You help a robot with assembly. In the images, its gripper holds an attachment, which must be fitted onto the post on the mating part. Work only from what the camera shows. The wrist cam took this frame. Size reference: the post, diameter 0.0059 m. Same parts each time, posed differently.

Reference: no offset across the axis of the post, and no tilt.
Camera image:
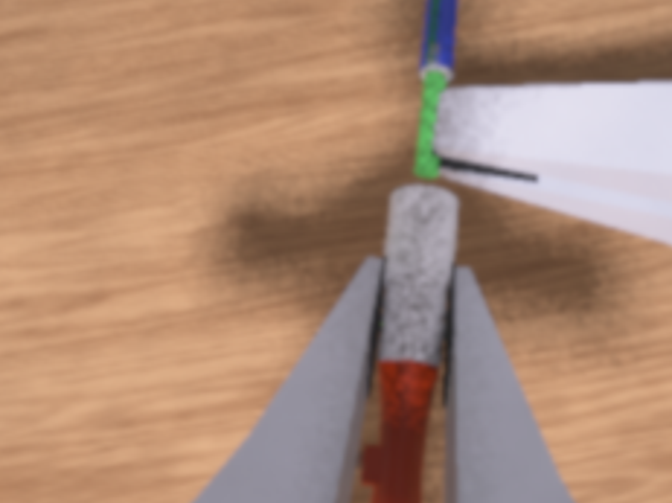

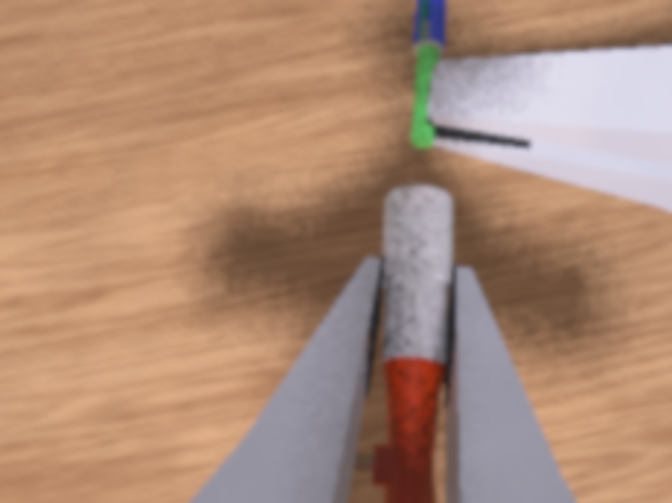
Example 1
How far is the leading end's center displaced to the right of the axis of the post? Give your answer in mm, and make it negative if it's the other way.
0.0
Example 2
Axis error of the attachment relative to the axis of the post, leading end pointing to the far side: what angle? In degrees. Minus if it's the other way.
+1
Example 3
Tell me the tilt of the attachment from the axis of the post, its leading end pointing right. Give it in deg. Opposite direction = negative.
-2
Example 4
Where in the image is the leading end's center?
(418, 200)
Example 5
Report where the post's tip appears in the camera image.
(422, 141)

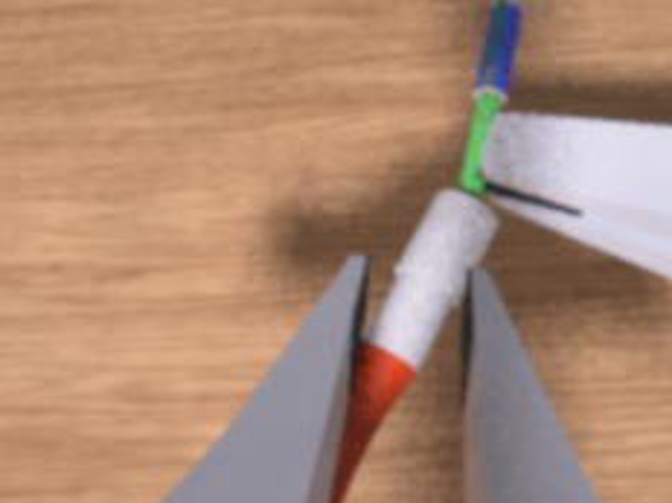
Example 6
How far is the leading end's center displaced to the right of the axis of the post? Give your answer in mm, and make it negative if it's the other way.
0.0
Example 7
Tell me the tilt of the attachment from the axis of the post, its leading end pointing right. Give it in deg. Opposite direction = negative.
+15
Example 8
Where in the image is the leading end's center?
(466, 209)
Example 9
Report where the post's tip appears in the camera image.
(469, 195)

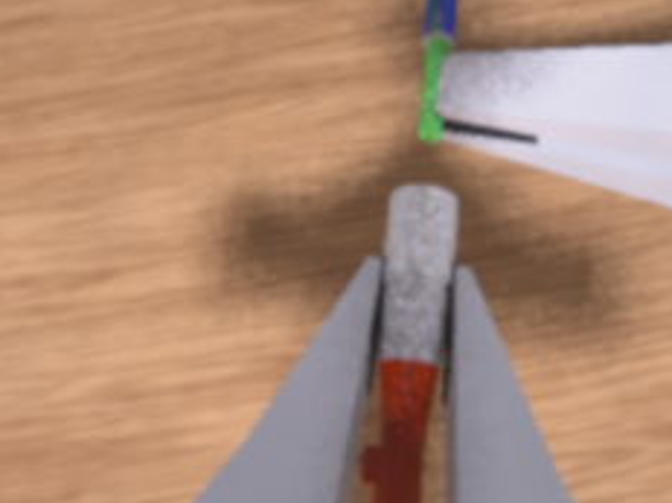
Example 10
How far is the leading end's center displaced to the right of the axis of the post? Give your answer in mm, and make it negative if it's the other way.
0.0
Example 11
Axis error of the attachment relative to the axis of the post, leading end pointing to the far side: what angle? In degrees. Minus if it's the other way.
0
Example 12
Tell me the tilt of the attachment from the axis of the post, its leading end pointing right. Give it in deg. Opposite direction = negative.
0
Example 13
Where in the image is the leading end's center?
(424, 199)
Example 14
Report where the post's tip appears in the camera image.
(430, 134)

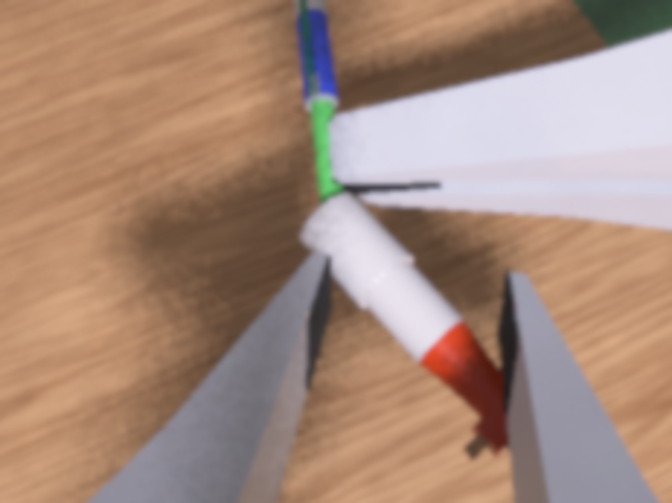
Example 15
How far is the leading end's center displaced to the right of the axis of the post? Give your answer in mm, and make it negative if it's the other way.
-1.7
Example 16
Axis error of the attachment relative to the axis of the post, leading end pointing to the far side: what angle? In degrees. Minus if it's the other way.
+2
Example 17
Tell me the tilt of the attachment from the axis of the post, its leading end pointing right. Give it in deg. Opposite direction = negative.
-34
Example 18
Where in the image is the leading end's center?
(327, 217)
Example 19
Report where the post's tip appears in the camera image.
(332, 203)
